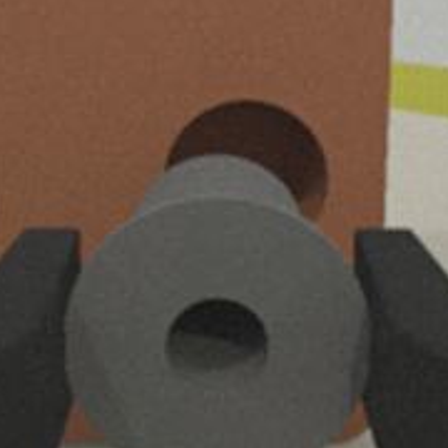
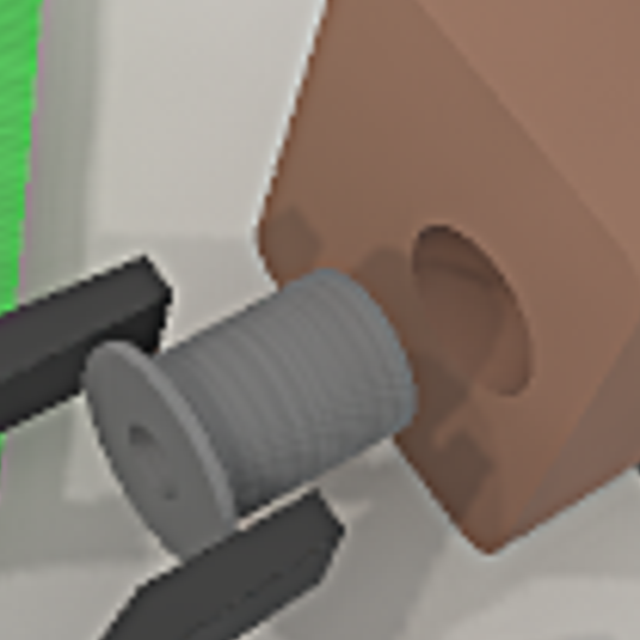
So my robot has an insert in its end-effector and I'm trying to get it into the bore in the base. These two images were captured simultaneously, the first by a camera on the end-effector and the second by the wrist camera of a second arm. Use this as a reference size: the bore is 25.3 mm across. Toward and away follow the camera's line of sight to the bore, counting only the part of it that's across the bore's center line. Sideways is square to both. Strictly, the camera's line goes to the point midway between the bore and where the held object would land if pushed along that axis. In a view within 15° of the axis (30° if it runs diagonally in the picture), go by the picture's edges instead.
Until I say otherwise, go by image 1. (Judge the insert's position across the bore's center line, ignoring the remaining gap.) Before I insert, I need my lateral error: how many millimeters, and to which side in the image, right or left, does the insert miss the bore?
4.6 mm, left
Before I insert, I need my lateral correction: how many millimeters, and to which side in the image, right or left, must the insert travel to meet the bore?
4.6 mm, right
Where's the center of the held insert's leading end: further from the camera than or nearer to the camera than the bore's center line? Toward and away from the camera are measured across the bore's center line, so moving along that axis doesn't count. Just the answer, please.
further
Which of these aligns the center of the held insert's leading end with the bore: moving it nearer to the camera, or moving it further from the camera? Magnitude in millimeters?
3.9 mm nearer
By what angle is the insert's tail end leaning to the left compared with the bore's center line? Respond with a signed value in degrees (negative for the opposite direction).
0.0
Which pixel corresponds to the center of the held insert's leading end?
[217, 239]
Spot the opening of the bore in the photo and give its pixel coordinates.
[246, 180]
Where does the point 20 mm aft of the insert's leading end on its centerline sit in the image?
[217, 298]
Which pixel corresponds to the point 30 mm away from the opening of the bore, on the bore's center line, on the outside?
[253, 251]
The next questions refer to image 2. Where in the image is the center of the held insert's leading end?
[359, 349]
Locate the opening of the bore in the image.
[471, 311]
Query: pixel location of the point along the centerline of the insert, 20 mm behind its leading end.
[233, 418]
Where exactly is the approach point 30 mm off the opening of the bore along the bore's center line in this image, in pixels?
[285, 415]
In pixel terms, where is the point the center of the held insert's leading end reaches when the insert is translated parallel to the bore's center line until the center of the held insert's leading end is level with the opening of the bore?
[445, 301]
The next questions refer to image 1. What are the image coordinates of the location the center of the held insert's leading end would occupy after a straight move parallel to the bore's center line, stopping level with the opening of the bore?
[217, 206]
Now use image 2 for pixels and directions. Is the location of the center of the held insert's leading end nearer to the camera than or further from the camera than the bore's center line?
further
